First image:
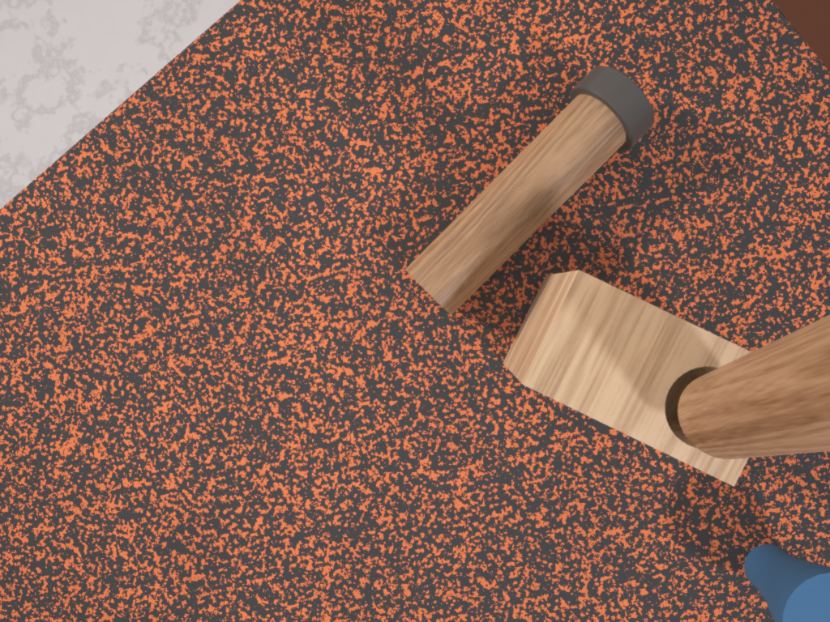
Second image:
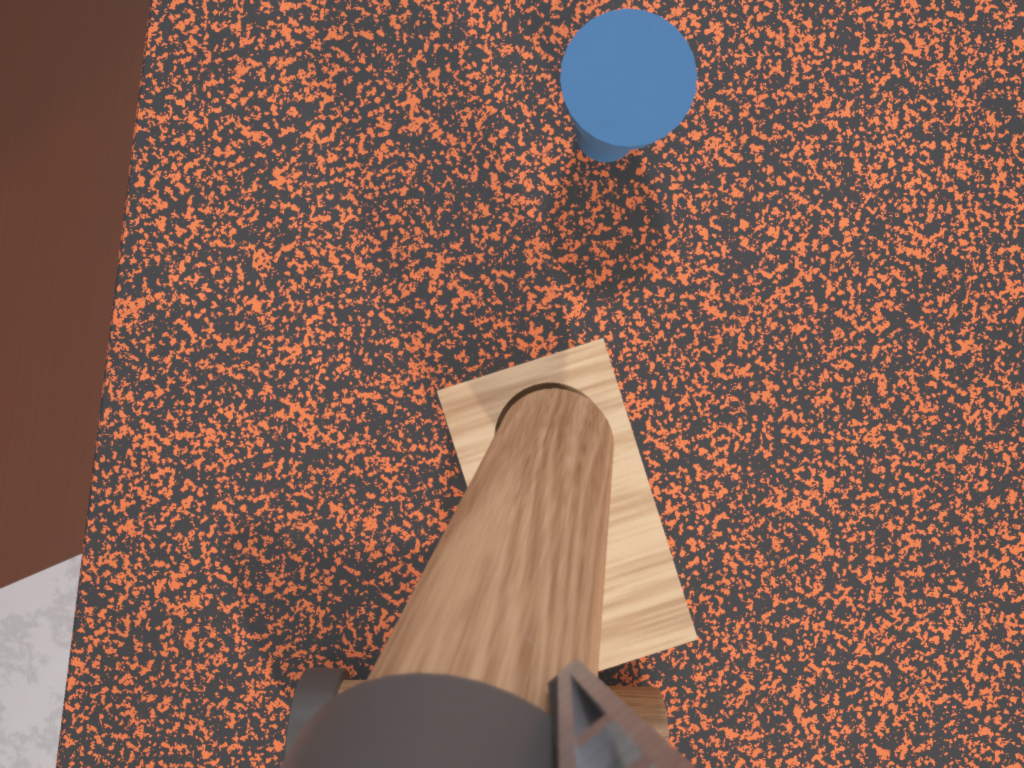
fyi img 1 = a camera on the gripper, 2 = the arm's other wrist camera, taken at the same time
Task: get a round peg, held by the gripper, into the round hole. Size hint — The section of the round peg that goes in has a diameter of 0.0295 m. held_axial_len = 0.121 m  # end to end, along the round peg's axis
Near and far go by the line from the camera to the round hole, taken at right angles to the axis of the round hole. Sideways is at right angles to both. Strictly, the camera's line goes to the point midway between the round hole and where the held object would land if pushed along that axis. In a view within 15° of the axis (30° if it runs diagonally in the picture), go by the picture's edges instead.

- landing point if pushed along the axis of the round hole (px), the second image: (552, 439)
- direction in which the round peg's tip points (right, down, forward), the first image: [0.12, 0.29, 0.95]
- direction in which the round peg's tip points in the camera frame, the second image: [0.16, -0.29, 0.94]
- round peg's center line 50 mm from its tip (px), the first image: (798, 394)

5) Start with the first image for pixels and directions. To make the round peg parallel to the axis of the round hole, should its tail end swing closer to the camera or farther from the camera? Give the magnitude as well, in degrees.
farther, 12 degrees

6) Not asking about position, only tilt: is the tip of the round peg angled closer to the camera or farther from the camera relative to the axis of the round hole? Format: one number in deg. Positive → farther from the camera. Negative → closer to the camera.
12
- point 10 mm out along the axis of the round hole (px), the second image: (553, 442)
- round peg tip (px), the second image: (555, 443)

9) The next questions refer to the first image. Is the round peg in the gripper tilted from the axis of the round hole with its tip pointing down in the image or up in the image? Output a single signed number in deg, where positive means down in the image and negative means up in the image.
15

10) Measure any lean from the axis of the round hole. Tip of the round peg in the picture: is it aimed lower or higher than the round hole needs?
lower
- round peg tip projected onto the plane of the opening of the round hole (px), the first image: (706, 408)
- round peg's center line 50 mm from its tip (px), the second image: (527, 542)
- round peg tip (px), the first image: (722, 415)
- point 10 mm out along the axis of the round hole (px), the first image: (720, 413)
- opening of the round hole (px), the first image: (707, 407)

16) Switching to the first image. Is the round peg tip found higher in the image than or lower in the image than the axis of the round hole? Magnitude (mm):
0 mm
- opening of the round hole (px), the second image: (550, 439)

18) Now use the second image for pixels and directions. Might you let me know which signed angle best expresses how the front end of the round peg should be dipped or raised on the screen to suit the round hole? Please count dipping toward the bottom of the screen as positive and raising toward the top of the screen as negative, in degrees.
+16°

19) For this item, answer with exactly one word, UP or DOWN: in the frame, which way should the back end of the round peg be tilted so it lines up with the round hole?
UP

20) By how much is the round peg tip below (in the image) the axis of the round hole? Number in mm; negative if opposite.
0
